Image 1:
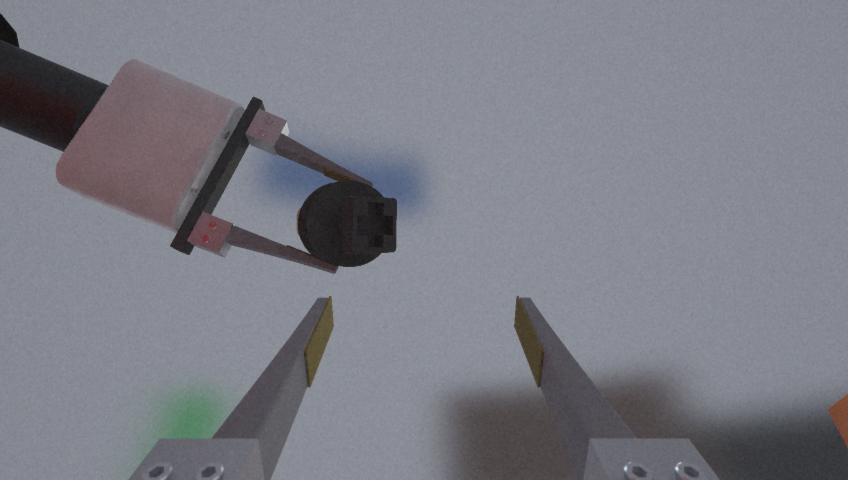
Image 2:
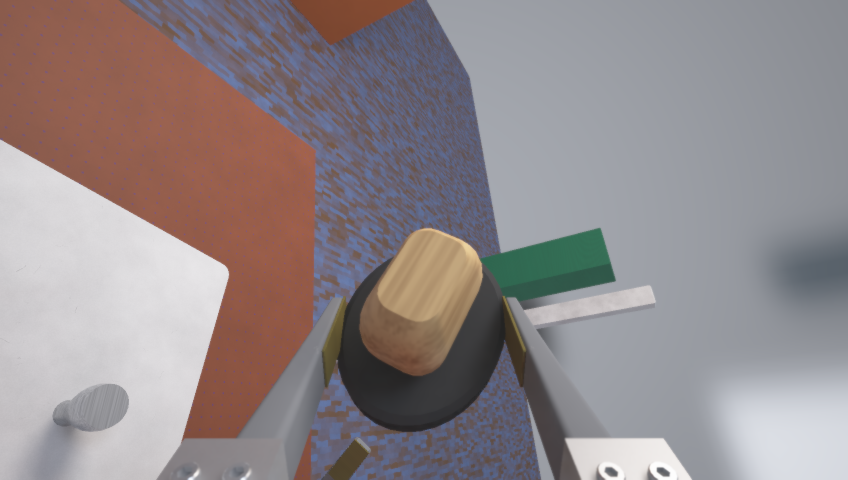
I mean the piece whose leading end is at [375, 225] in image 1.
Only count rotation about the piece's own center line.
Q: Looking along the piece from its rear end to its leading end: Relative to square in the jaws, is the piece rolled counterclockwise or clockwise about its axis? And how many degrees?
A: clockwise, 27°
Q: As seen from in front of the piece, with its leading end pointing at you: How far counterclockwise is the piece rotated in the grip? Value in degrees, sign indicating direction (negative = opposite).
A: 27
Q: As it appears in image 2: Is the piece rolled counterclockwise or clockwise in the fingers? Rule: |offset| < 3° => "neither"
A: clockwise
